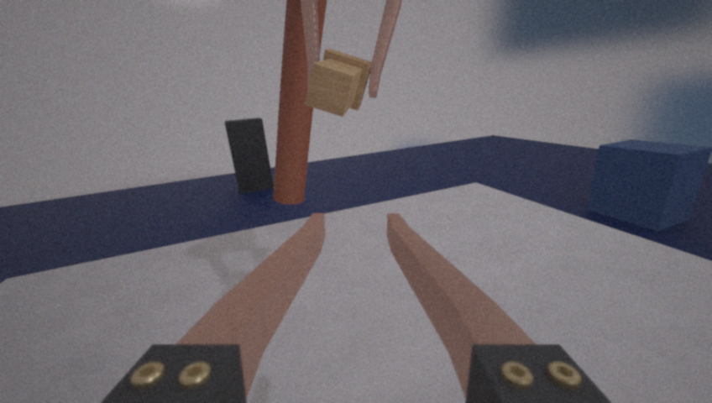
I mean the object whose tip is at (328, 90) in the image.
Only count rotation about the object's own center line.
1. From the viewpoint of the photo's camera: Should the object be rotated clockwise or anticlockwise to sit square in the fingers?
Anticlockwise
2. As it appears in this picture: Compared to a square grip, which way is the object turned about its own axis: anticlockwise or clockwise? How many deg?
14° clockwise
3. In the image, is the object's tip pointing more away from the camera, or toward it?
Toward
